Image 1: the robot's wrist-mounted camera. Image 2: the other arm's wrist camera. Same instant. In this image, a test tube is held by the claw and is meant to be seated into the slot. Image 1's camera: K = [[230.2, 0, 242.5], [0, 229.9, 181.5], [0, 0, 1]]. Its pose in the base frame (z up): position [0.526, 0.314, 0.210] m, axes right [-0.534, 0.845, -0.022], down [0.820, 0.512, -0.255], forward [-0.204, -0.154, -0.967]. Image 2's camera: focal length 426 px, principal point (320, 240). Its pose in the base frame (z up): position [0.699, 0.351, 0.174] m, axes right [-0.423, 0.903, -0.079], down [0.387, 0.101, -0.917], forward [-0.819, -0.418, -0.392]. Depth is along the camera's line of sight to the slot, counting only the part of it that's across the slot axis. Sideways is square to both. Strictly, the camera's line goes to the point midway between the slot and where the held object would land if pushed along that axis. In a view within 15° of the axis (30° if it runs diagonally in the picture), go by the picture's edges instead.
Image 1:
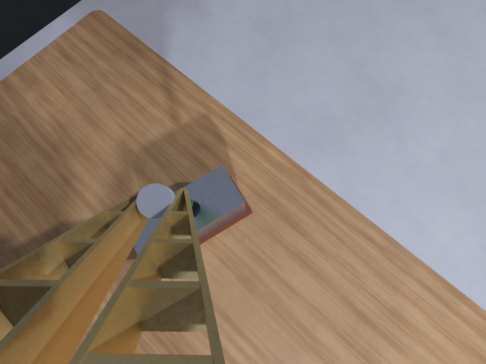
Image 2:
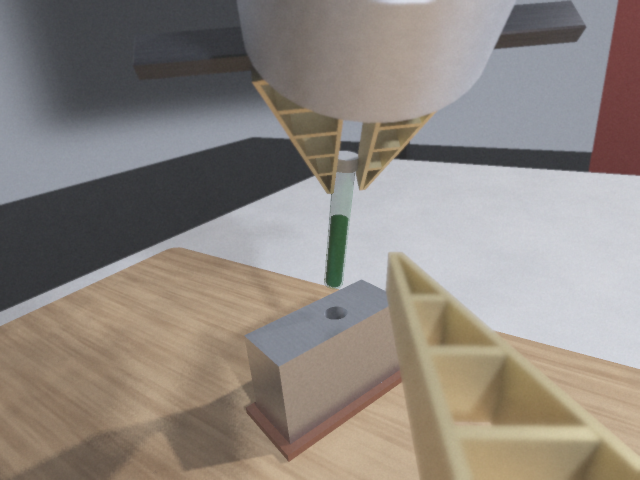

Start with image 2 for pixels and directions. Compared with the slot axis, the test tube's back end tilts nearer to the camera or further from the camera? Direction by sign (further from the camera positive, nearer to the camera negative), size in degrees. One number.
-8

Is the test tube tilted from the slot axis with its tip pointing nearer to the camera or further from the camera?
further

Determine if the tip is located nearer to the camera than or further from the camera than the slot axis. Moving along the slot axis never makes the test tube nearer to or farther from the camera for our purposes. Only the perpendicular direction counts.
further
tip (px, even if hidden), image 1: (185, 203)
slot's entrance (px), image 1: (191, 209)
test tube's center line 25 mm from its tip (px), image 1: (178, 202)
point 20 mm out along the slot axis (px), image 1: (183, 204)
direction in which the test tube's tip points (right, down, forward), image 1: [-0.10, 0.10, 0.99]
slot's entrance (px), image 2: (335, 313)
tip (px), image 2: (333, 284)
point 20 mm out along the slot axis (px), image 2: (333, 279)
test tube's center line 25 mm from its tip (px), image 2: (337, 242)
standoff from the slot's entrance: 17 mm
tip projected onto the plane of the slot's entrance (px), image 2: (335, 311)
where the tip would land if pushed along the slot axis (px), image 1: (191, 207)
